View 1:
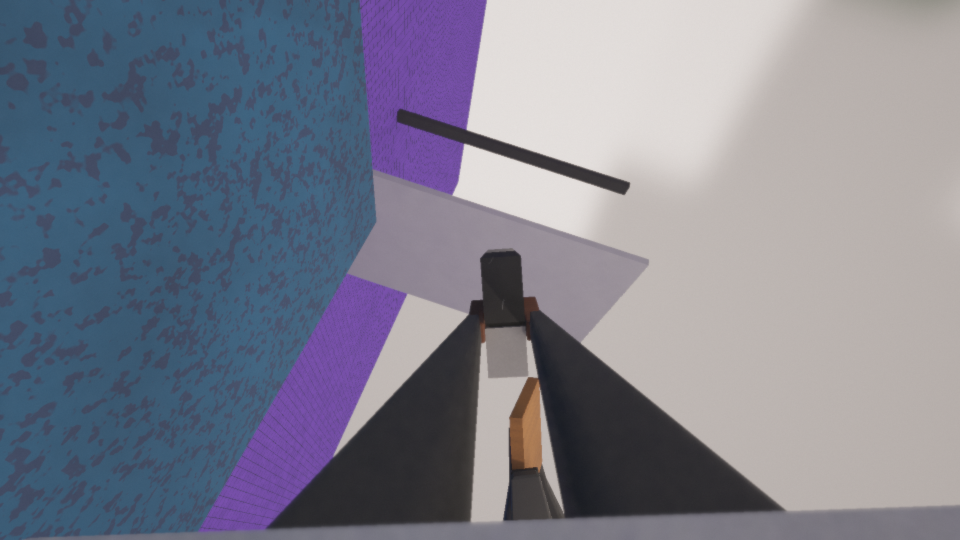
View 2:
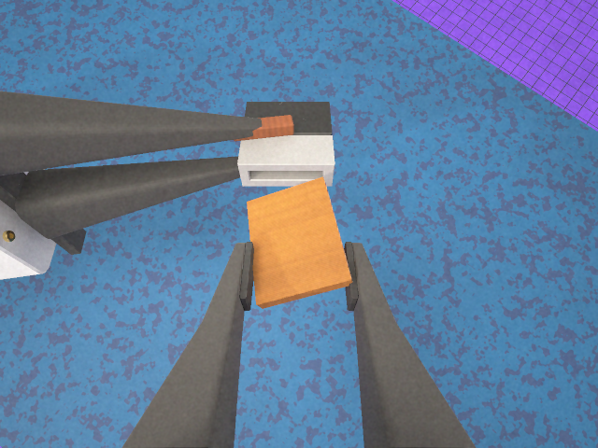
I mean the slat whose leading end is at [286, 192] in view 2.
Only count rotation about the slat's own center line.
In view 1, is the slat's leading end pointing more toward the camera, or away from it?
toward
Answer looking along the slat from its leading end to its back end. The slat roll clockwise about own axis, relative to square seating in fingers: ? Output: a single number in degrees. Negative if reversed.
17
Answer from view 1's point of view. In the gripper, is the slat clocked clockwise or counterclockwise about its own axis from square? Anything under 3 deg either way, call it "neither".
clockwise
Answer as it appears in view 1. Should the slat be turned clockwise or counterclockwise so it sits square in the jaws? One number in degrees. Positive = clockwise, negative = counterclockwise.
-17
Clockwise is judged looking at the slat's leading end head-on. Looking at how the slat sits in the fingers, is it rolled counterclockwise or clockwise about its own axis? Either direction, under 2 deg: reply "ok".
clockwise
